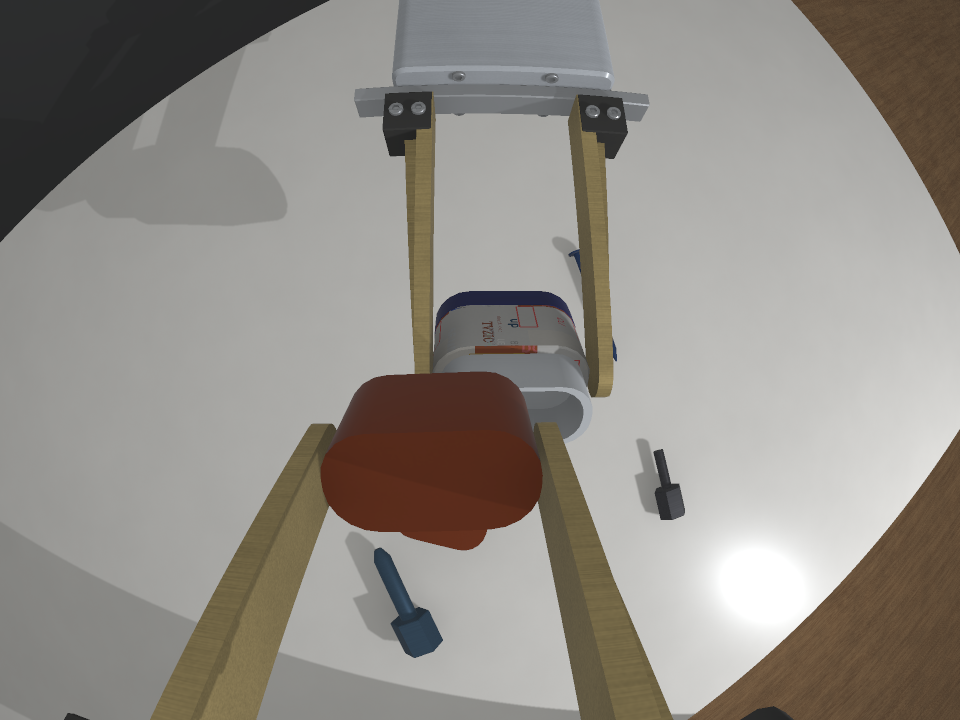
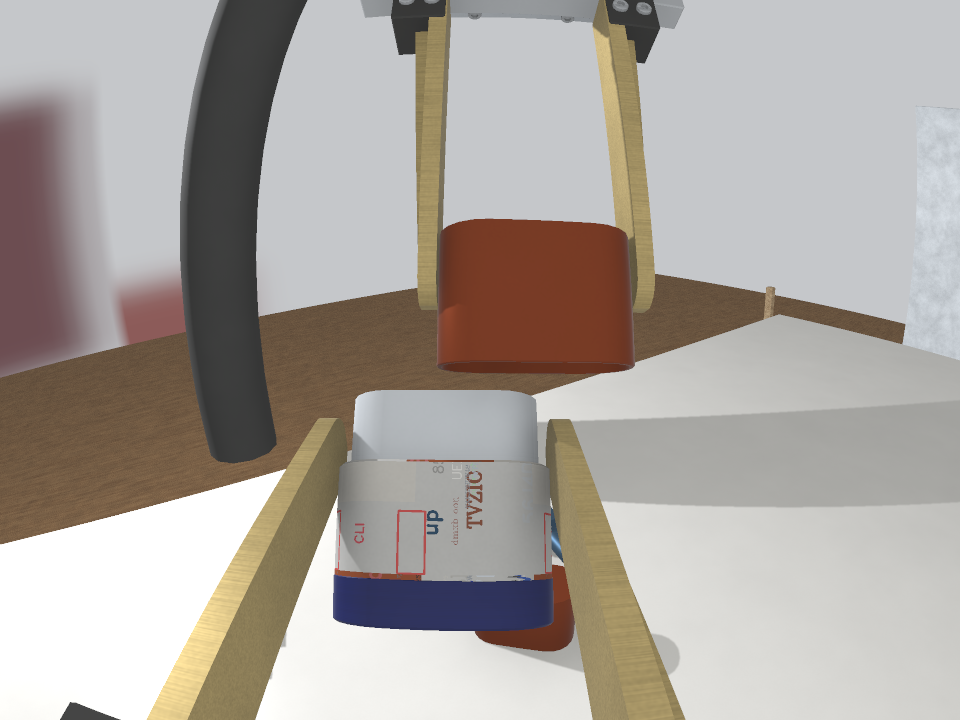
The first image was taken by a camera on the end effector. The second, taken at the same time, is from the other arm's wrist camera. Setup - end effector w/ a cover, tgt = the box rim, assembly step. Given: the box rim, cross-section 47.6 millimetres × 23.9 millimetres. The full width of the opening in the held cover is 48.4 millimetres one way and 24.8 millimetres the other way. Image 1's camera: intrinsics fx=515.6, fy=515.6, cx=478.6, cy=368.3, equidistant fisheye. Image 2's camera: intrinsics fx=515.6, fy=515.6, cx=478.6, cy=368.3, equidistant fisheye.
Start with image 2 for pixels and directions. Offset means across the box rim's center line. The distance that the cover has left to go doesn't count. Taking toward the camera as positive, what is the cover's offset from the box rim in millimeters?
7 mm
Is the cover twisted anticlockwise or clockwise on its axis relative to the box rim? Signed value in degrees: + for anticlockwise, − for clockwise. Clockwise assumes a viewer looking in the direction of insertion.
2
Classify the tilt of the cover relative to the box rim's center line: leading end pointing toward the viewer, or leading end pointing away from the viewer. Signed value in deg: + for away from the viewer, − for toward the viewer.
15
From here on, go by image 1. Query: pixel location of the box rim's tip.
(516, 418)
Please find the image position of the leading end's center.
(437, 416)
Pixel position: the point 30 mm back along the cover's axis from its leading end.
(431, 473)
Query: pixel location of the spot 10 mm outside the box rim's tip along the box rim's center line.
(519, 441)
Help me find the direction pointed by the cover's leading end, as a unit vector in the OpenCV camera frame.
[-0.02, -0.36, 0.93]
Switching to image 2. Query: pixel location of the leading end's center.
(536, 368)
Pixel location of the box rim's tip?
(445, 404)
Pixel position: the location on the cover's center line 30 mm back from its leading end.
(534, 256)
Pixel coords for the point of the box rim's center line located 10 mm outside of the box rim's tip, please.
(446, 369)
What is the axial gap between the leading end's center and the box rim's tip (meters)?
0.007 m
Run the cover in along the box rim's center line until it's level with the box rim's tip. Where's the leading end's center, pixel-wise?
(537, 395)
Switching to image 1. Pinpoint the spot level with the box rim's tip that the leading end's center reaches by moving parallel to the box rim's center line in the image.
(438, 400)
